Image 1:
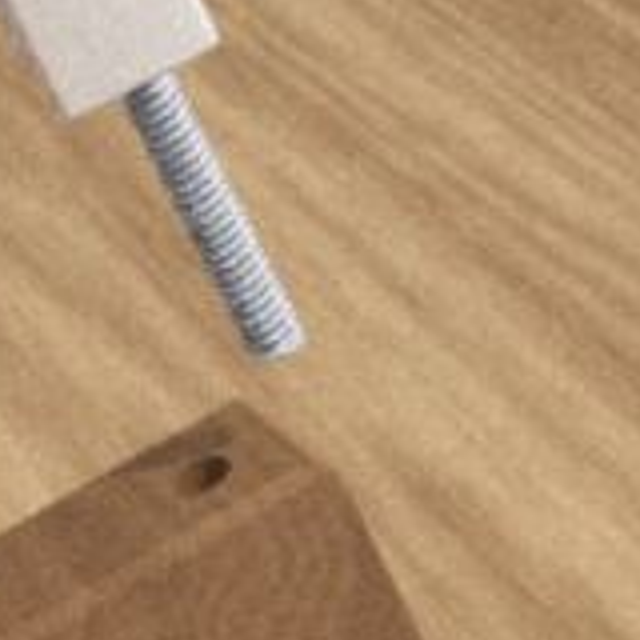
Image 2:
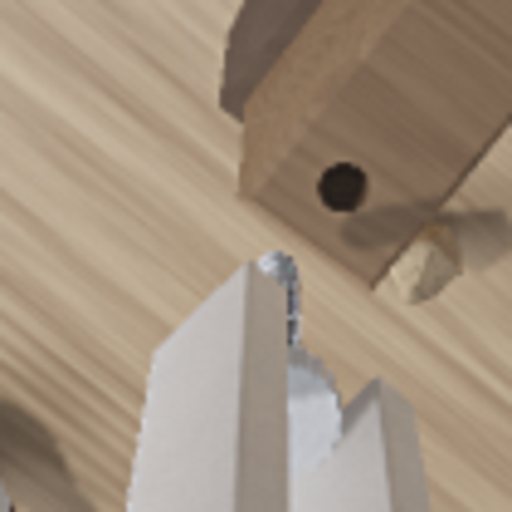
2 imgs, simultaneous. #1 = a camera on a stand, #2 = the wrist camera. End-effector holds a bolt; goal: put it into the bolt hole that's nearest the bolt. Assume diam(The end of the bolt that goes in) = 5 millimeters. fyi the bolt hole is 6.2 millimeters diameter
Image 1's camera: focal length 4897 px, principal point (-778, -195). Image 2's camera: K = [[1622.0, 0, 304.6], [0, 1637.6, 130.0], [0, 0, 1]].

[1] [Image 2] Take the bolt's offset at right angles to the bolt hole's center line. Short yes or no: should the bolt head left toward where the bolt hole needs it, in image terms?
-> No
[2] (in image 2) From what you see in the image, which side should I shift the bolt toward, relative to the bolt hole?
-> The right
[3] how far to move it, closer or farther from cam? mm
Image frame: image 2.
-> closer, 7.0 mm
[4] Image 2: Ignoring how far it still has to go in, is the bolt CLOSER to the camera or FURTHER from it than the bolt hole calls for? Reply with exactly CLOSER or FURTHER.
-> FURTHER
